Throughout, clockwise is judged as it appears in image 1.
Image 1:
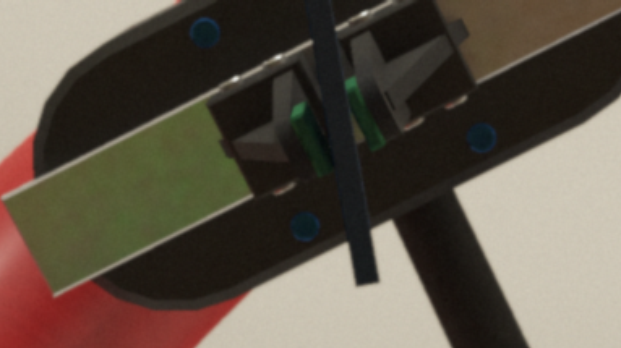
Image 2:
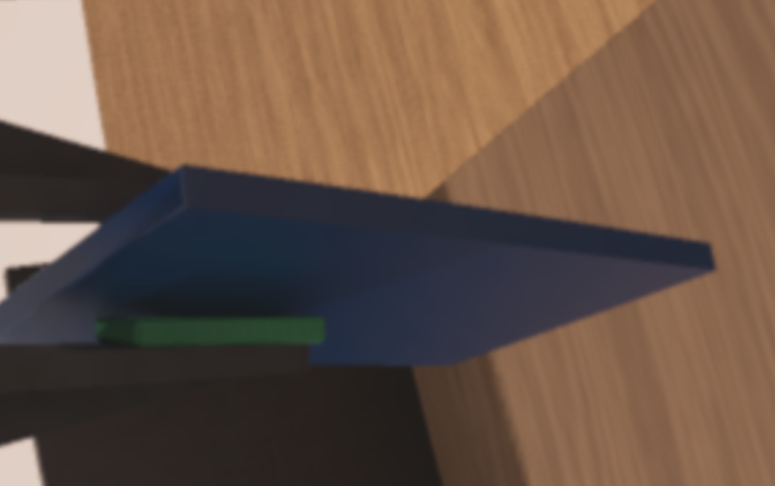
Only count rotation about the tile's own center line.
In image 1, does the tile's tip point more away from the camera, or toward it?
toward
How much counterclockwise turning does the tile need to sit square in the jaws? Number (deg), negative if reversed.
17
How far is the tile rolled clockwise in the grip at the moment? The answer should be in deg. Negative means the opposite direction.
17
